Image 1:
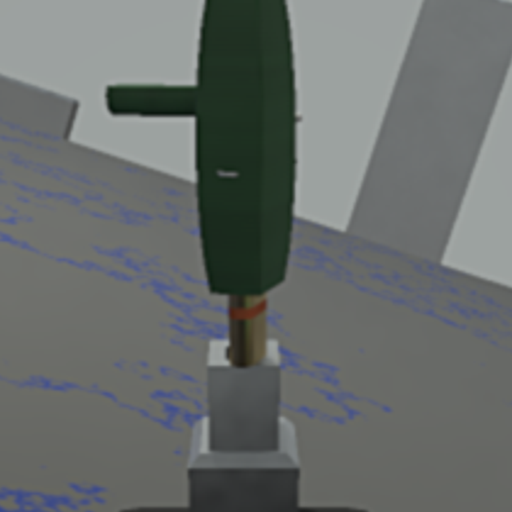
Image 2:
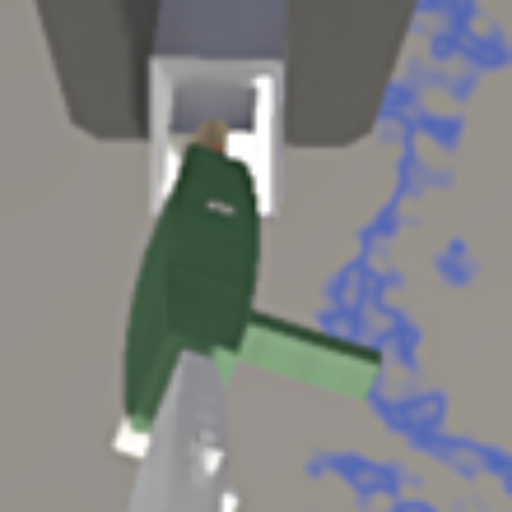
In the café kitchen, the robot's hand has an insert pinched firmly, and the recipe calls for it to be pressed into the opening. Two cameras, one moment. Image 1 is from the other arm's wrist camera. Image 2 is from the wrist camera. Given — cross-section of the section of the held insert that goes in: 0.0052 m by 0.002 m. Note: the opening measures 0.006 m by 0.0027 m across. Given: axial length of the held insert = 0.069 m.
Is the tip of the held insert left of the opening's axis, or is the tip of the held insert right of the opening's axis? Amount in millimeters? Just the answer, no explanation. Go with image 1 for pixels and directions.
0.4 mm right
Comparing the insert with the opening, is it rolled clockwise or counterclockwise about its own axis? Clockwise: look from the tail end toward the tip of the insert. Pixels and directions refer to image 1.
Clockwise
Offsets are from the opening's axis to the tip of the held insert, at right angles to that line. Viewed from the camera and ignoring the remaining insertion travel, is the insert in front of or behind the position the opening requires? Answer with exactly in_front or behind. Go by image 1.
in_front
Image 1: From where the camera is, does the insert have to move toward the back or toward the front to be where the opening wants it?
back
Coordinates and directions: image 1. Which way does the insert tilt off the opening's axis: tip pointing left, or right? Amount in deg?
0°
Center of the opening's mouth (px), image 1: (243, 352)
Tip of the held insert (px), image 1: (248, 359)
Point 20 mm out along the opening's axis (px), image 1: (243, 102)
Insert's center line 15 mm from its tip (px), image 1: (247, 168)
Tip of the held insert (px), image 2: (205, 153)
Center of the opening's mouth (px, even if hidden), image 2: (211, 194)
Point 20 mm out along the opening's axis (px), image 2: (194, 362)
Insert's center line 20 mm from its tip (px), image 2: (190, 314)
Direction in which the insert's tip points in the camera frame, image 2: [0.08, -0.46, 0.88]
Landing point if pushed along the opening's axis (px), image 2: (206, 151)
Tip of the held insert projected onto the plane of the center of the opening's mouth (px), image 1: (248, 362)
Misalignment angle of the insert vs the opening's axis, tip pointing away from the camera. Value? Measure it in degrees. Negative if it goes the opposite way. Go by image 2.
1
